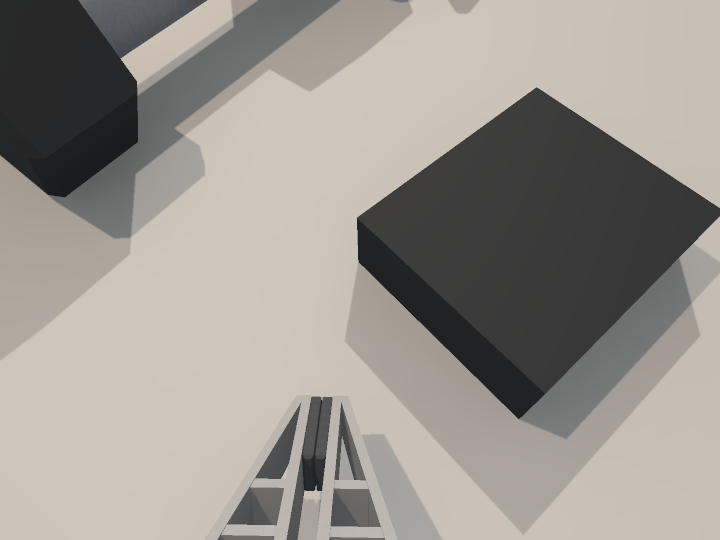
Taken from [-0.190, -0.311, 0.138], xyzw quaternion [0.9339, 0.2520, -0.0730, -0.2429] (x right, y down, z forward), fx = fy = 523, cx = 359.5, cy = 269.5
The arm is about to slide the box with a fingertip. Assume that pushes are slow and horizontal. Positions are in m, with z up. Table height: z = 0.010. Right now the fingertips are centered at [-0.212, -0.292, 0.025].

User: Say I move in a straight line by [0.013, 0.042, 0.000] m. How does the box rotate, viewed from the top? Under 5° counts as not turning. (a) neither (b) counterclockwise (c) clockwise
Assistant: a

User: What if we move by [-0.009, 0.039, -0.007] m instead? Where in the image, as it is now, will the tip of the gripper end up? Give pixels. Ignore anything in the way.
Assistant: [376, 271]

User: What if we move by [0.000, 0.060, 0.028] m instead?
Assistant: [462, 138]

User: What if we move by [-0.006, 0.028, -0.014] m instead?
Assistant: [365, 321]

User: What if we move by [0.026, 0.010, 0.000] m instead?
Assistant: [453, 434]
